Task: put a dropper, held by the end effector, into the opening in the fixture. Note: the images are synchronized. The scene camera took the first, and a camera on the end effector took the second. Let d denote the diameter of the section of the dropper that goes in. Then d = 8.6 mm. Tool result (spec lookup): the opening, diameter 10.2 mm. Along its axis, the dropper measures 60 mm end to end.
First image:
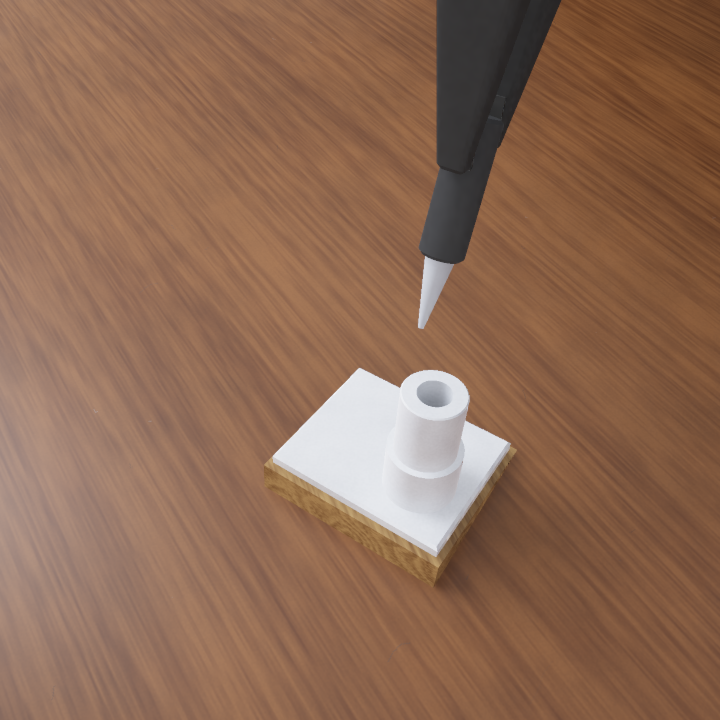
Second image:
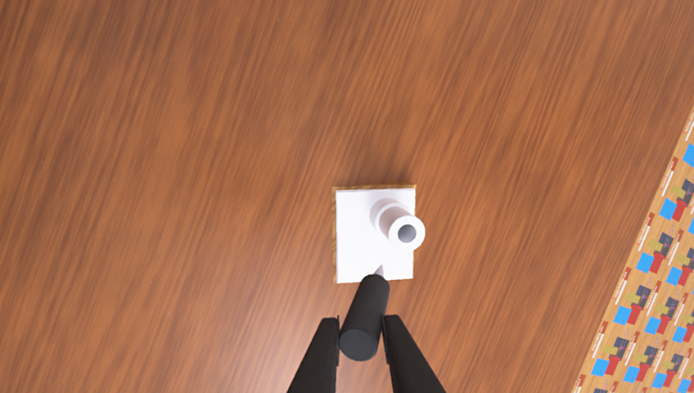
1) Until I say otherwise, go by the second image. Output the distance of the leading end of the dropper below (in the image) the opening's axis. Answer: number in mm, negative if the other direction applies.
13.9
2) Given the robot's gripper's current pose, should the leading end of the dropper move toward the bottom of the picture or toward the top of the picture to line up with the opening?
up
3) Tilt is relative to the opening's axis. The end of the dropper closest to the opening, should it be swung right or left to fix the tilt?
It should be swung left.
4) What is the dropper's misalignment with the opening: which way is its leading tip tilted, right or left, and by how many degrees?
Right, 20.9 degrees
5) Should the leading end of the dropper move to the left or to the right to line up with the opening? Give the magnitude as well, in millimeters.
right, 14.6 mm
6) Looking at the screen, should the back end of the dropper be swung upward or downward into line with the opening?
upward
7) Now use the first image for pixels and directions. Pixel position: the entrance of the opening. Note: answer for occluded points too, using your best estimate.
(434, 393)
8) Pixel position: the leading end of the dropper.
(420, 327)
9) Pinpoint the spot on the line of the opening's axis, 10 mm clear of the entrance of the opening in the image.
(439, 367)
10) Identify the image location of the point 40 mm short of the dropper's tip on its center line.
(459, 190)
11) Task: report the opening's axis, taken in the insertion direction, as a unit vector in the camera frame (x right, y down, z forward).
[-0.05, 0.72, 0.69]
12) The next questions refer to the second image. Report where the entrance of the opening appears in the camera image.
(407, 233)
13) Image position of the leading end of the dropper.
(381, 266)
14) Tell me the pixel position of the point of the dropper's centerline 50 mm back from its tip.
(362, 326)
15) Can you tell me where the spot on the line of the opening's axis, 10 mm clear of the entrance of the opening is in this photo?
(413, 239)
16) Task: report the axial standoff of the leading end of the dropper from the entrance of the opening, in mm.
6.4 mm
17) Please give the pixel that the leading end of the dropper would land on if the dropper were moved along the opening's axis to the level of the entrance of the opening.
(378, 261)
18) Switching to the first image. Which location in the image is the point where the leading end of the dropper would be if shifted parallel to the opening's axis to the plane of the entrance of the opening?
(418, 344)
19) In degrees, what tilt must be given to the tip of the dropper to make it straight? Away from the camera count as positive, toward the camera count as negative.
+20.1°
